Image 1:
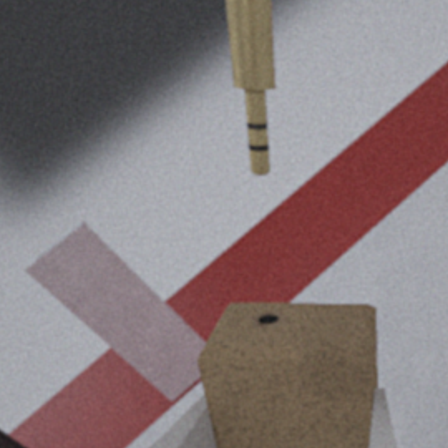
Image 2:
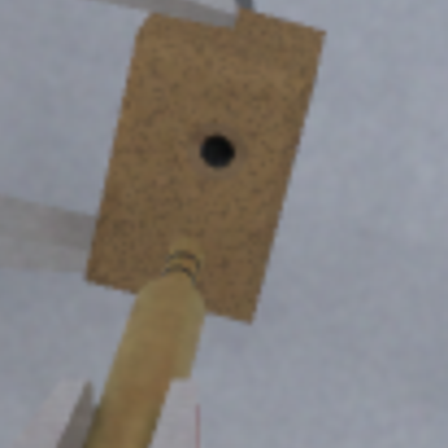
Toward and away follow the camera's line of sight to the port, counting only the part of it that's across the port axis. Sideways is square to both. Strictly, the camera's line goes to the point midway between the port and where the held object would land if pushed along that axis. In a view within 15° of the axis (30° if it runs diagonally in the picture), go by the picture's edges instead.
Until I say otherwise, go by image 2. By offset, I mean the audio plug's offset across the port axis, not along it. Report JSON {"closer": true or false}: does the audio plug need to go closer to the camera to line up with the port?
{"closer": true}
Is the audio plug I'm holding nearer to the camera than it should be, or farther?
It's farther than it should be.
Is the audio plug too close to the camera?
No.
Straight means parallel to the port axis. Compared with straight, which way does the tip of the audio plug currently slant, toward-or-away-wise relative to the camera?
Toward the camera
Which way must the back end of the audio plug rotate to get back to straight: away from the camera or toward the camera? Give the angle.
Toward the camera, 3°
